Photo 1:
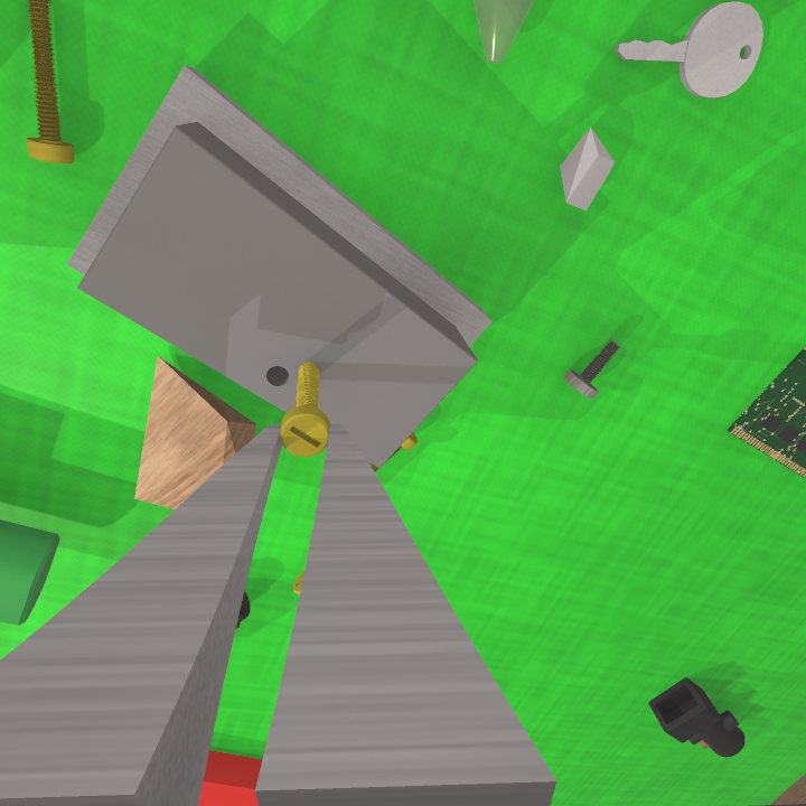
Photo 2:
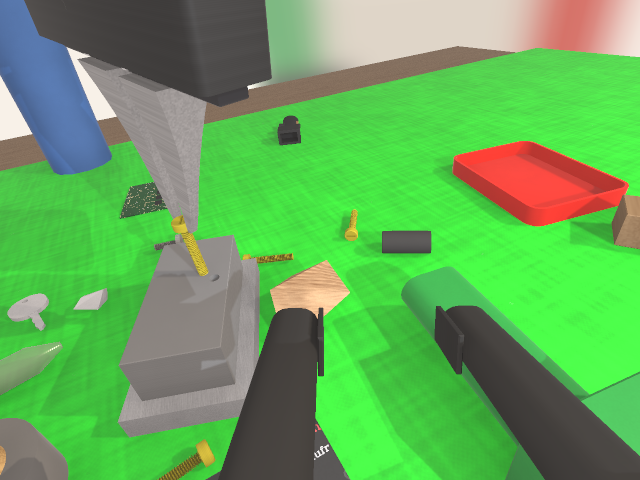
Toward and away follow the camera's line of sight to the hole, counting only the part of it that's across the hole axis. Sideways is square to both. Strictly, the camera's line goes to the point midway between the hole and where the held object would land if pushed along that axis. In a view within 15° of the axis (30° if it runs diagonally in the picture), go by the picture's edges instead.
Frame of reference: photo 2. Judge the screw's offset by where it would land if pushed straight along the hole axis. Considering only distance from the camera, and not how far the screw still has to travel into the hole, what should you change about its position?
Move it closer to the camera
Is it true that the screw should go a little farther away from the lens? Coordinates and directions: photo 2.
No
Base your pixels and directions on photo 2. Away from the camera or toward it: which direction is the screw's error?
Away from the camera.
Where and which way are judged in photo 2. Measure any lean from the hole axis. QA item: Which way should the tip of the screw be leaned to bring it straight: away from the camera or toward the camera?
The tip should be leaned 2.1° toward the camera.
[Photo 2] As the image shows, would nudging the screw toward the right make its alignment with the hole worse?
No
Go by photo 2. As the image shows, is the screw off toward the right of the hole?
No
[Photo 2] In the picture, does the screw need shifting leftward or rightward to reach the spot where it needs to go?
It needs shifting rightward.
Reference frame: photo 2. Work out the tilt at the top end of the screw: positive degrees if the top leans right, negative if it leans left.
-2.4°
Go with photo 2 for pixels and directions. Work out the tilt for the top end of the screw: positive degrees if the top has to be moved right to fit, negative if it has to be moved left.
+2.4°
